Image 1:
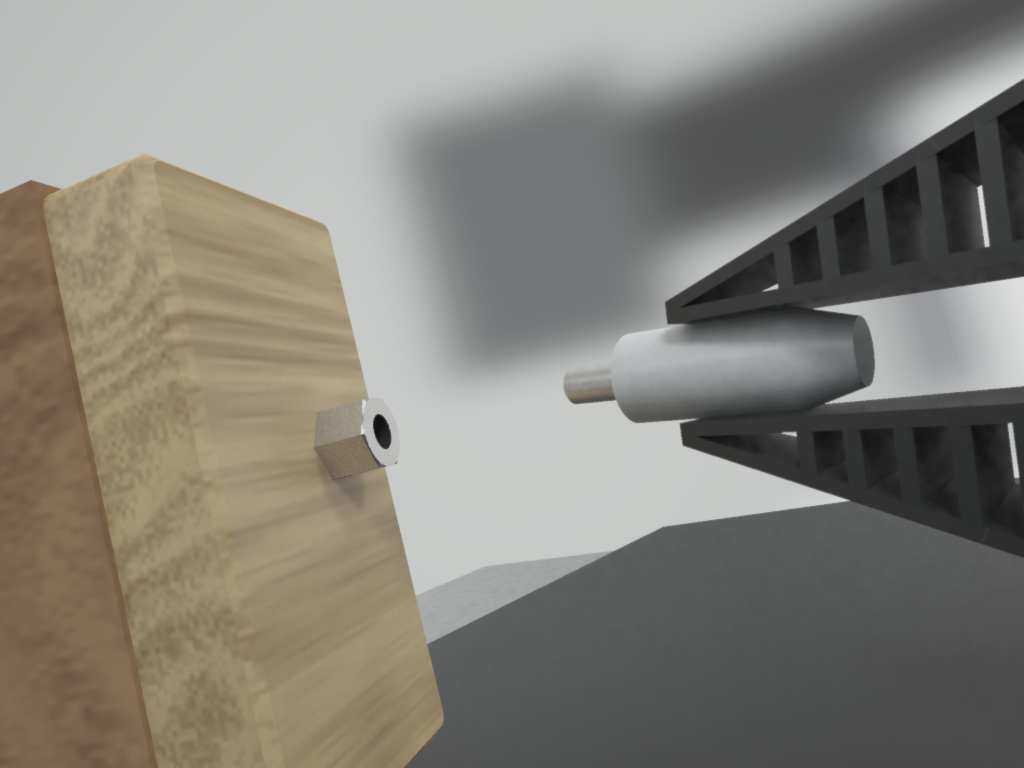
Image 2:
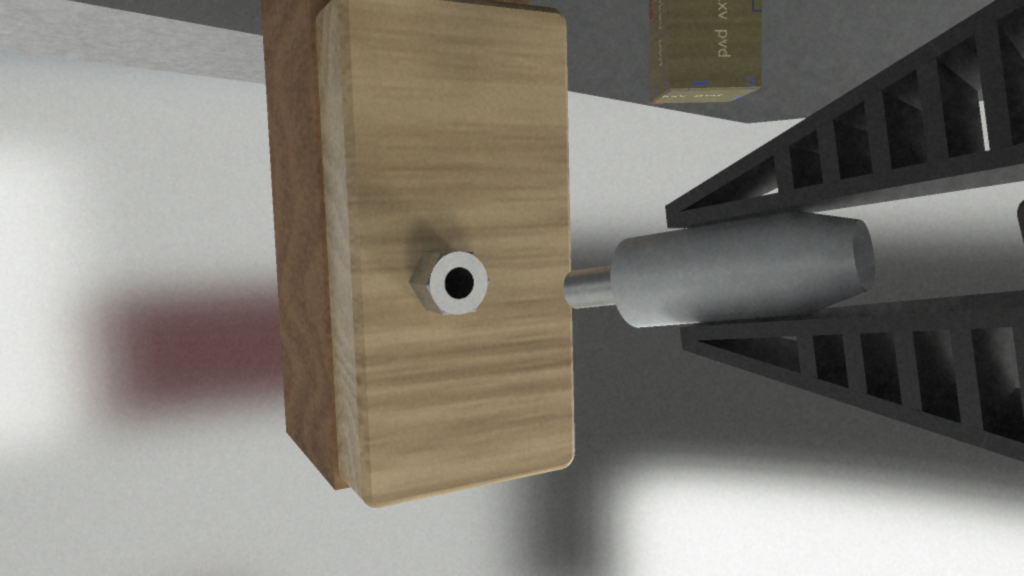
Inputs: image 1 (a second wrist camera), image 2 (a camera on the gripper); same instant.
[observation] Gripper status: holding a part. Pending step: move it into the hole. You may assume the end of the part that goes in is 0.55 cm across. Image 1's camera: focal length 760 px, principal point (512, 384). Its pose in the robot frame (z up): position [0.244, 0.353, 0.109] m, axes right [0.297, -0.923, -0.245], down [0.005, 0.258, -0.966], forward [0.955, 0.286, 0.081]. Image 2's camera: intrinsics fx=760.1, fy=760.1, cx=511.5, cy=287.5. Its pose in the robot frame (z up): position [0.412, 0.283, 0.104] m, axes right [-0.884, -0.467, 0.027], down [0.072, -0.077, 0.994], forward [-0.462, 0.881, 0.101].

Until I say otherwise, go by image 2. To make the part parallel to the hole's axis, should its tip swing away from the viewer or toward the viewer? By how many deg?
Away, 21°
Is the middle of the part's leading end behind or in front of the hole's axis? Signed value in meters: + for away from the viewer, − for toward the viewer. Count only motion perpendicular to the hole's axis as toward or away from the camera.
0.003
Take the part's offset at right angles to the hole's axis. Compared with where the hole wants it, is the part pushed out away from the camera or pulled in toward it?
Pushed out
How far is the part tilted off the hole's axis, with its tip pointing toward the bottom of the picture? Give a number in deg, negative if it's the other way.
13
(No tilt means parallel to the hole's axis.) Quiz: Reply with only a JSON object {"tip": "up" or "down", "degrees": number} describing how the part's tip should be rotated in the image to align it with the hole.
{"tip": "up", "degrees": 13}
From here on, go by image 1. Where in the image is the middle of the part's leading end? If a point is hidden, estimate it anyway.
(570, 386)
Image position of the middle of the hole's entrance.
(382, 431)
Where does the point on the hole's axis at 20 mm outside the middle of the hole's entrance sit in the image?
(494, 400)
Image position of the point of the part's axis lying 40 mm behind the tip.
(858, 351)
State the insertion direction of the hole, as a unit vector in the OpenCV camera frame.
[-0.92, 0.26, 0.29]
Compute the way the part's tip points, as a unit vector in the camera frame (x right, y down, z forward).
[-0.76, 0.10, 0.64]
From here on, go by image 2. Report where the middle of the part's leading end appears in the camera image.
(570, 290)
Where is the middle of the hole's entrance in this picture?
(459, 283)
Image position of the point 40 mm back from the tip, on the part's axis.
(858, 255)
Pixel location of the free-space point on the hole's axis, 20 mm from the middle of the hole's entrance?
(510, 292)
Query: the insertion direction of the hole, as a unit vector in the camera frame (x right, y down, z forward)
[-0.47, -0.08, 0.88]
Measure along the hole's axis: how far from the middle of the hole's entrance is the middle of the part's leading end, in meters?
0.033 m
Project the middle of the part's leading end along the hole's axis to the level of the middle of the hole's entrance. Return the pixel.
(474, 276)
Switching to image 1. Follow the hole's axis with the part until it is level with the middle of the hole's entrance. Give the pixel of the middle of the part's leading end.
(374, 439)
